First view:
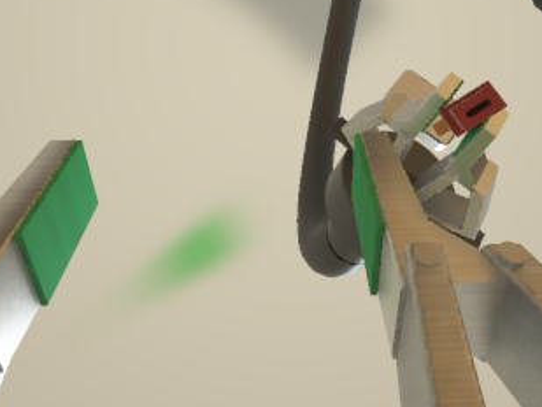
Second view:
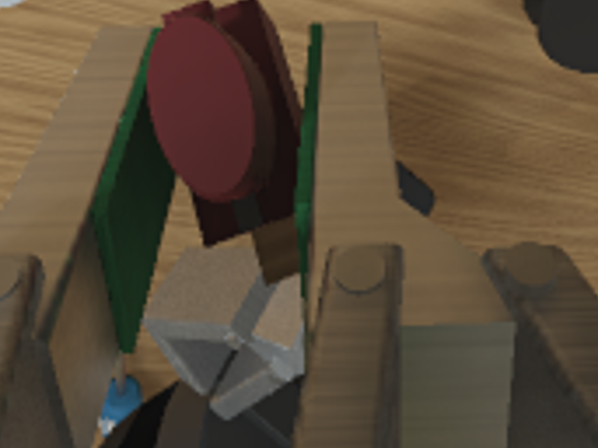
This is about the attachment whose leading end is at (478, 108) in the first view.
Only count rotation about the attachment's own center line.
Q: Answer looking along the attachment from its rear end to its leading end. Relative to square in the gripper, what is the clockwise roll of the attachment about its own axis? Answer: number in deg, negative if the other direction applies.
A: -18
